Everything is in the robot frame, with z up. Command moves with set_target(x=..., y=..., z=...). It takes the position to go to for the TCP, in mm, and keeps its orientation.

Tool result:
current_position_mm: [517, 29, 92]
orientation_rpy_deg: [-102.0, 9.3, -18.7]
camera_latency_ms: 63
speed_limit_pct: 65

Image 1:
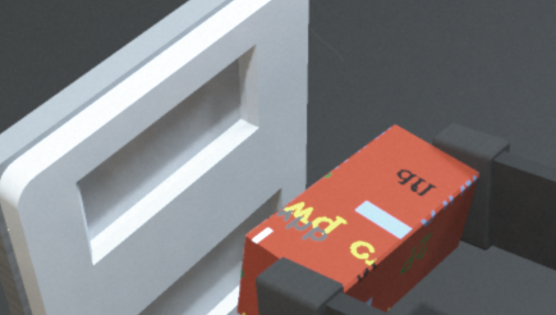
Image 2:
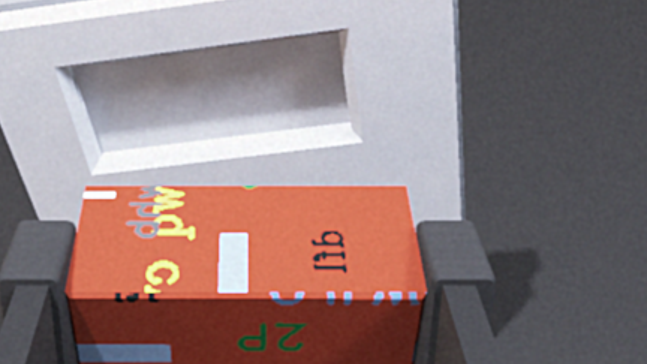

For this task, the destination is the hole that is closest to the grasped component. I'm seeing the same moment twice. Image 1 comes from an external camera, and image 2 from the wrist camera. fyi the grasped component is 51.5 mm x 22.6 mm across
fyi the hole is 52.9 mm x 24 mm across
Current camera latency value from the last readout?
63 ms
